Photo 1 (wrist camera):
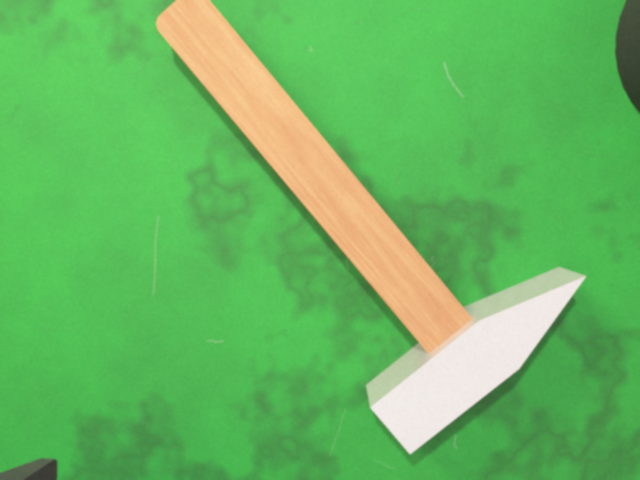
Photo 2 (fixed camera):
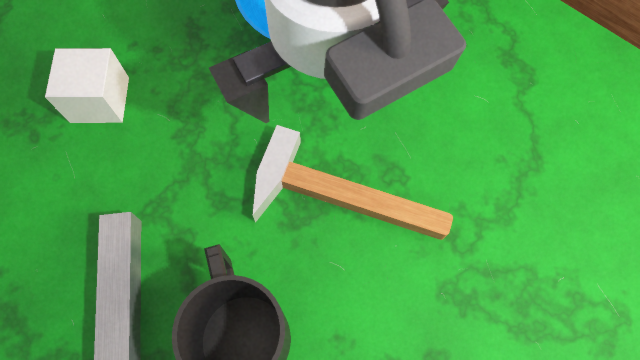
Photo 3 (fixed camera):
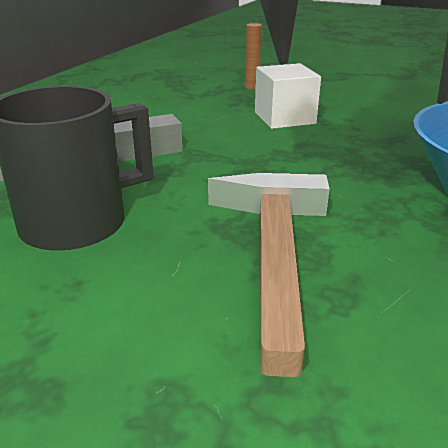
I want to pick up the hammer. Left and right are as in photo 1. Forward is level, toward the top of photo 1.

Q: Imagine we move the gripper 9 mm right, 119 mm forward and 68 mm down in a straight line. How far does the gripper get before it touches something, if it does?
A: All the way
